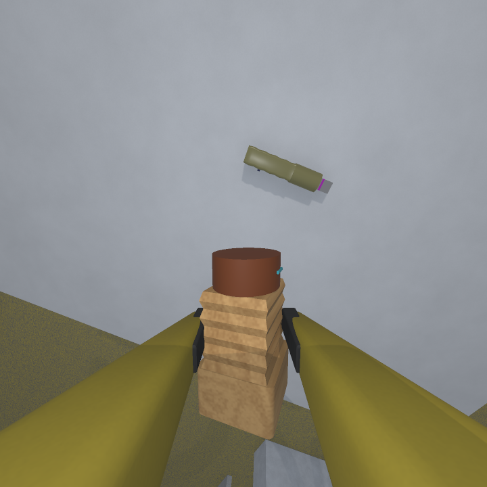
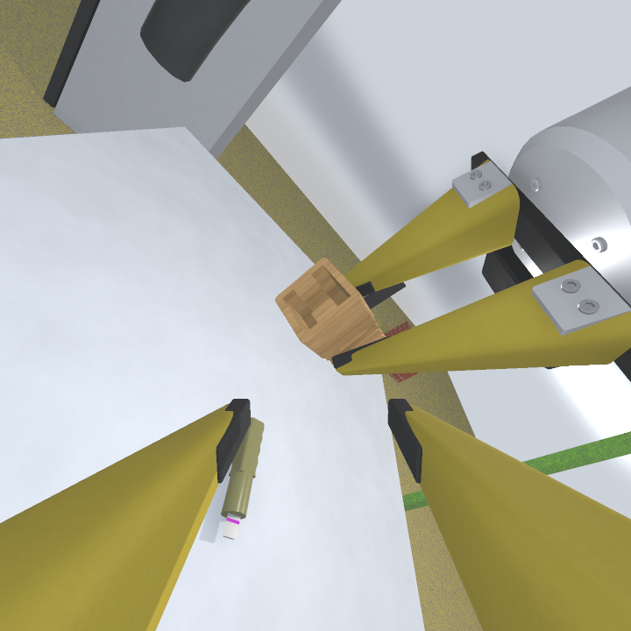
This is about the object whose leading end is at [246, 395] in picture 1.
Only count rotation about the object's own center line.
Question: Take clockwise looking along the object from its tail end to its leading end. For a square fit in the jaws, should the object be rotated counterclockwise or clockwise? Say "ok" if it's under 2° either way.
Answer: Counterclockwise

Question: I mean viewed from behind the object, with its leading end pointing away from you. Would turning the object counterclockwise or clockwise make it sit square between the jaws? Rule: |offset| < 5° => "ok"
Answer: Counterclockwise

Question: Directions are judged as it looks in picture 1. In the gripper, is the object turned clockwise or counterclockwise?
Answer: Clockwise

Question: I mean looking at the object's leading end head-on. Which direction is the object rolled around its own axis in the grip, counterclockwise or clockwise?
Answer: Counterclockwise
